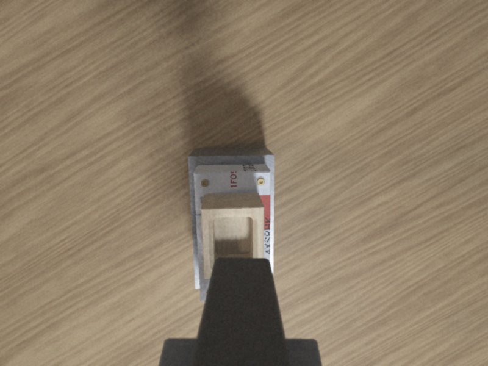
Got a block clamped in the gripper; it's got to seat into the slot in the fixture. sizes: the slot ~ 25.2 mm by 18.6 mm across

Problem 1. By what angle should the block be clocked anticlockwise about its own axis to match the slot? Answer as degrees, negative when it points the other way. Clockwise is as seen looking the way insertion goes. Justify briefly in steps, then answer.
Across its tip, its midline runs from (216, 292) to (267, 292)
Matched to the slot, that would run from (216, 292) to (267, 291)
So it's rolled about 2° clockwise
Final answer: 2
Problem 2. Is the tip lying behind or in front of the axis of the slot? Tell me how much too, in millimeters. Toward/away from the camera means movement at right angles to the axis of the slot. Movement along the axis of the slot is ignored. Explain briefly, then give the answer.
Tip at (241, 292), slot at (233, 243)
Gap along the axis ≈ 42.3 mm
Pushed straight in, it lands at (237, 238)
Its miss has a component of 5.1 px toward the viewer
Scale that way ≈ 1.99 px/mm
Offset = 5.1 / 1.99 = 2.6 mm
Final answer: in front, 2.6 mm
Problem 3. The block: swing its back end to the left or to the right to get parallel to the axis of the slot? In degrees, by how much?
right, 3°
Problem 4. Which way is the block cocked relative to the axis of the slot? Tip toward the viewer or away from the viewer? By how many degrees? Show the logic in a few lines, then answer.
If it were straight, the block would be seen about 34° from end-on
It's seen about 30° from end-on
Its back end leans 34 - 30 = 4° toward the viewer, so its tip points away from the viewer
Final answer: away, 4°
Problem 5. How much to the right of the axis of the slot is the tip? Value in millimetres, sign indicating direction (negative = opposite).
2.0
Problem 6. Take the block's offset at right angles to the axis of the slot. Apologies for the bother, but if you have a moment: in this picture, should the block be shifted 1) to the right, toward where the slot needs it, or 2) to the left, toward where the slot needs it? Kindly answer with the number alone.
2
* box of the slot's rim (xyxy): [212, 217, 253, 269]
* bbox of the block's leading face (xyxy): [216, 258, 268, 324]
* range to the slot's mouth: 14.0 cm
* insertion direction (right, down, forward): [-0.08, -0.24, 0.97]
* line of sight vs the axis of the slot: 25°
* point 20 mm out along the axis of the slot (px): (234, 265)
